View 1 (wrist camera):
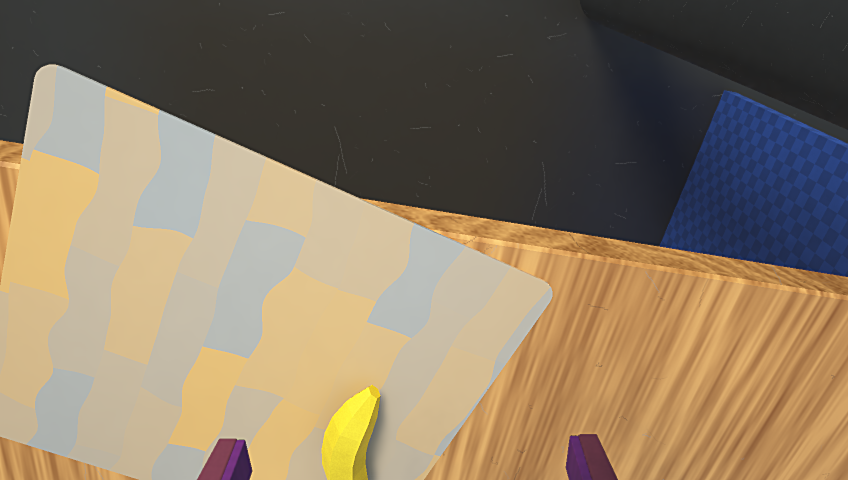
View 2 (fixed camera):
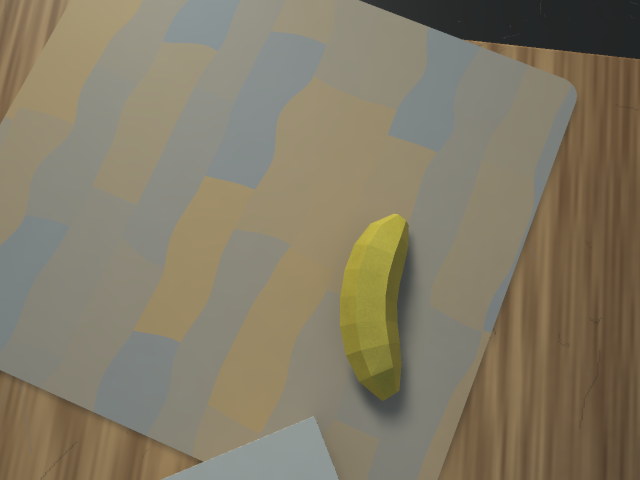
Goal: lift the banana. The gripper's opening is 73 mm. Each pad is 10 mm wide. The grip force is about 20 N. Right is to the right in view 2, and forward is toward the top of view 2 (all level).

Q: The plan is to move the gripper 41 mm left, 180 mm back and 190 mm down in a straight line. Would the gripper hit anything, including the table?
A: Yes.
